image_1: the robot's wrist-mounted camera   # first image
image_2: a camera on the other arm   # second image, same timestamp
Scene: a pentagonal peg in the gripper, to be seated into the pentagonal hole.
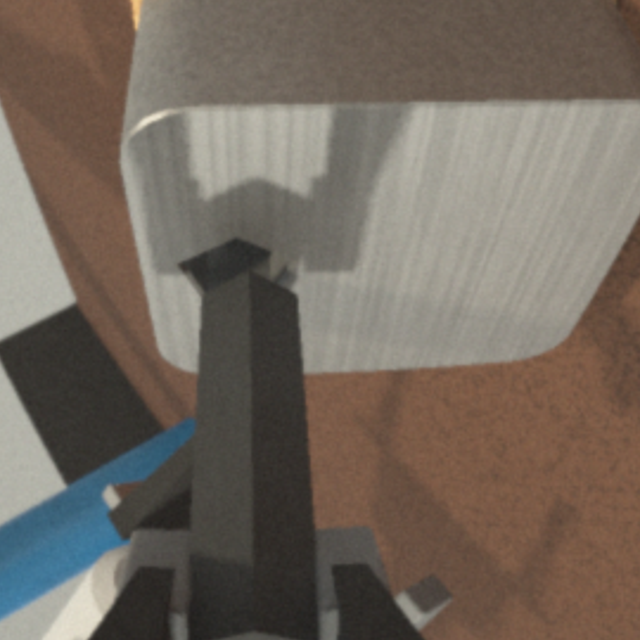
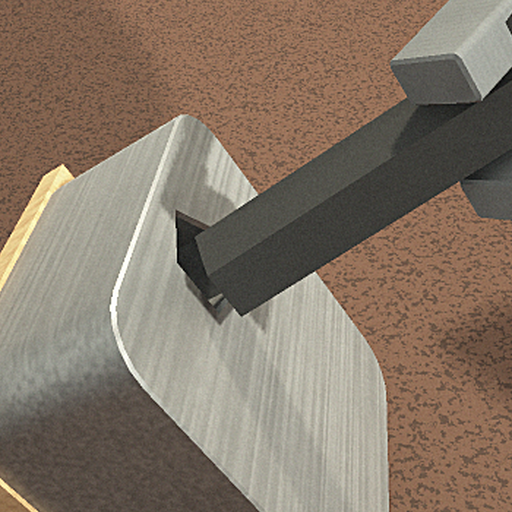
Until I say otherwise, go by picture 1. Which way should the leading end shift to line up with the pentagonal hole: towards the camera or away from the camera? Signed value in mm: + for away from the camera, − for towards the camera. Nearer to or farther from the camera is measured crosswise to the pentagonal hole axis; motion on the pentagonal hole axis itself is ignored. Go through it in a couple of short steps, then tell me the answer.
Picture 1: leading end at (249, 305), pentagonal hole at (238, 274)
Picture 2: leading end at (222, 277), pentagonal hole at (205, 260)
Let g be the gap along the axis, d the offset away from picture 1's camera, and s the offset to the right in picture 1
s ≈ 1.7 mm
In picture 1 it looks 4.9 mm out along the axis: 0.83 g + 0.55 d = 4.9
In picture 2 it looks 1.1 mm out along the axis: 0.9 g - 0.39 d + 0.19 s = 1.1
Solving: g = 2.9 mm, d = 4.6 mm
=> -4.6
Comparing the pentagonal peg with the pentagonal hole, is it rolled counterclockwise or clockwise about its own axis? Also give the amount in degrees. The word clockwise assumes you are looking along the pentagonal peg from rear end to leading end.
0°
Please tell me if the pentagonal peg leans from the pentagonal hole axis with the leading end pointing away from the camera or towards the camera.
away
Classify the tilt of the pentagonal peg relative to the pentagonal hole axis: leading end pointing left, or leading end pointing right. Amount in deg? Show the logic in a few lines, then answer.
Leading end at (249, 305)
50 mm back along its center line: (253, 614)
If it were straight, that would be at (254, 636)
The difference has a component of 1.3 px left
At about 8.48 px/mm, that's 1.3 / 8.48 = 0.2 mm
Its rear end leans asin(0.2 / 50) = 0° that way
=> 0°
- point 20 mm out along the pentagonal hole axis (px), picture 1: (238, 394)
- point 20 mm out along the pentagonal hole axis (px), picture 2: (310, 206)
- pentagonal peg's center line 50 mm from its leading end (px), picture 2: (505, 96)
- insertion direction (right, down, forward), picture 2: [-0.82, 0.39, 0.42]
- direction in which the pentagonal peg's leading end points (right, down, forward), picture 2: [-0.83, 0.51, 0.23]
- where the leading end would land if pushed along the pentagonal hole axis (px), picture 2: (207, 284)
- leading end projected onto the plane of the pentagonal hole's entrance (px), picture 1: (249, 290)
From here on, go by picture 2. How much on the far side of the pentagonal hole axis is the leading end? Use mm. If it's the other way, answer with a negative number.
-3.3
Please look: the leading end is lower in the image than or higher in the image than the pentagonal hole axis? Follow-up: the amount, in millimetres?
lower, 3.6 mm
